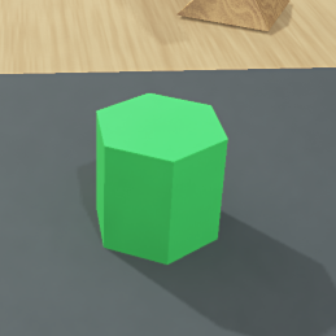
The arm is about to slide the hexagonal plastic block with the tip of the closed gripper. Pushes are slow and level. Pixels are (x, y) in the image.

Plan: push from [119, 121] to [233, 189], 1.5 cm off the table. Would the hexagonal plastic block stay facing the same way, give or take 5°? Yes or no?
No
